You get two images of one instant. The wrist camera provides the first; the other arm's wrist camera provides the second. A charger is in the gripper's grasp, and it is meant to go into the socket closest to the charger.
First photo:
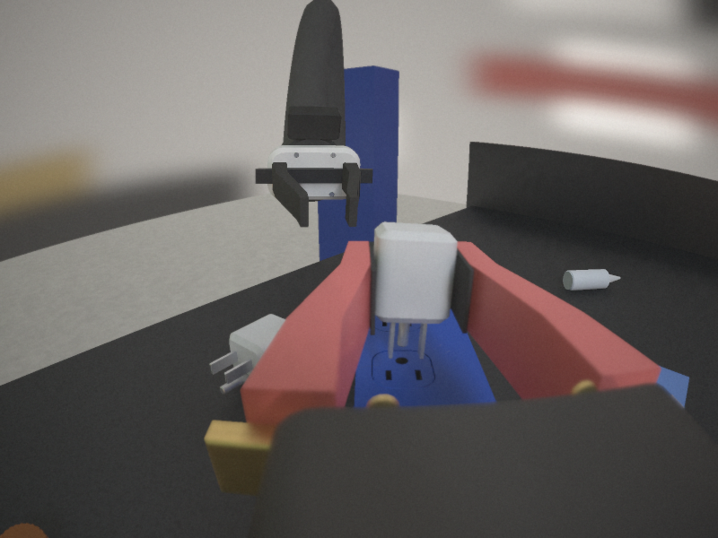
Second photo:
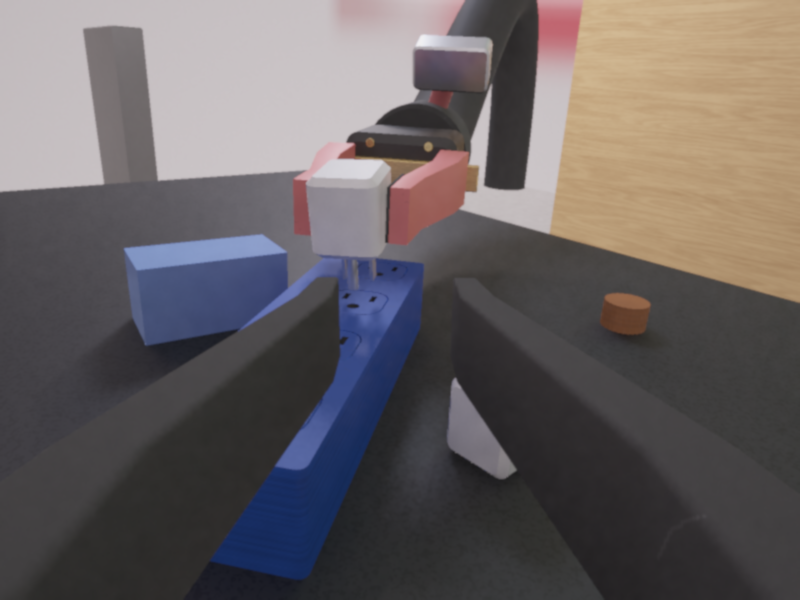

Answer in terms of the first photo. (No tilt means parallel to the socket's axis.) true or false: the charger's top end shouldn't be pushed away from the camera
true

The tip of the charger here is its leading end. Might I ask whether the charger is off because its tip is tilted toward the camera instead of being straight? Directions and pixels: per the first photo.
Yes
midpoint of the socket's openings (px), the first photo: (402, 368)
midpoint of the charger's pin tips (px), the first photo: (403, 350)
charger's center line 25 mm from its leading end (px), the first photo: (409, 294)
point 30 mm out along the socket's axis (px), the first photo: (406, 306)
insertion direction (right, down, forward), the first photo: [0.00, 0.93, 0.35]
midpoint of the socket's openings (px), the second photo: (356, 301)
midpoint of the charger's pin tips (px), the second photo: (356, 283)
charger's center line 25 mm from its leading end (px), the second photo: (353, 231)
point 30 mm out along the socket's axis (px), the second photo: (358, 237)
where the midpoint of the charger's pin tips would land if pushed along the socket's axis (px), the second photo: (356, 301)
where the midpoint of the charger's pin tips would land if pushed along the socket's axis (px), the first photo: (402, 368)
